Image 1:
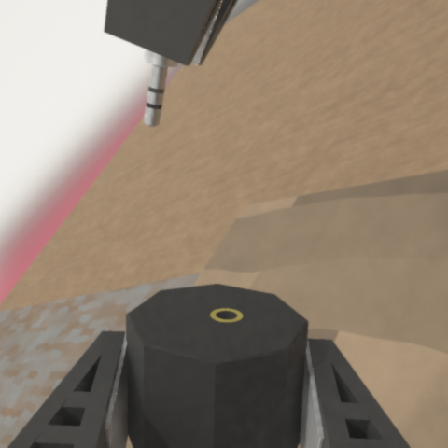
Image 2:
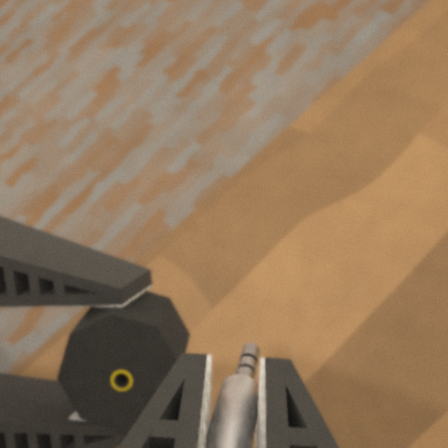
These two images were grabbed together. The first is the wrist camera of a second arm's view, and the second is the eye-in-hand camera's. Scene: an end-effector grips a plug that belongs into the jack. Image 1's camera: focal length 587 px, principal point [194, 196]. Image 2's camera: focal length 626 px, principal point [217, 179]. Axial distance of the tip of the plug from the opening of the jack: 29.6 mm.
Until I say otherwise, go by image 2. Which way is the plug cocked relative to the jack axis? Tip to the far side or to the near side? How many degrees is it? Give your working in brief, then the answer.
If it were straight, the plug would be seen about 22° from end-on
It's seen about 33° from end-on
Its rear end leans 33 - 22 = 11° to the far side, so its tip points to the near side
=> 11° to the near side

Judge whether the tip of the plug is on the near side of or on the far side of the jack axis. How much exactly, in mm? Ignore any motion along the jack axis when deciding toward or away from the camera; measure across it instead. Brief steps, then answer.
Image 2: tip at [251, 349], jack at [121, 380]
Image 1: tip at [151, 125], jack at [226, 315]
Let g be the gap along the axis, d the offset away from image 2's camera, and s the offset to the right in image 2
s ≈ 26.3 mm
In image 2 it looks -15.4 mm out along the axis: 0.45 g + 0.88 d - 0.15 s = -15.4
In image 1 it looks 41.0 mm out along the axis: 0.91 g - 0.13 d + 0.39 s = 41.0
Solving: g = 29.8 mm, d = -28.2 mm
=> 28.2 mm to the near side

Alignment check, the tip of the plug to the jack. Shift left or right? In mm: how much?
26.3 mm left

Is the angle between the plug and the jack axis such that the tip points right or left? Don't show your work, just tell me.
Right

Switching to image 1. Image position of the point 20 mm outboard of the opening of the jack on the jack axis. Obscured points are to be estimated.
[229, 205]

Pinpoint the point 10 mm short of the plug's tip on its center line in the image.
[157, 81]

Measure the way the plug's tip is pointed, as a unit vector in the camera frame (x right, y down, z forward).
[-0.17, 0.91, 0.38]

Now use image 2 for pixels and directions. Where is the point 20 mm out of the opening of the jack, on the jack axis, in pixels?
[103, 420]

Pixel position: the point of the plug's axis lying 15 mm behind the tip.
[240, 395]

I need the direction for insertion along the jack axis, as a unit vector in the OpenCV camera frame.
[0.05, -0.12, 0.99]

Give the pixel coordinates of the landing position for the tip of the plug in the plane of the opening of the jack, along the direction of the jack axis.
[250, 302]

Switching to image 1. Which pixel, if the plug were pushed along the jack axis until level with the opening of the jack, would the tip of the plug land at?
[151, 251]
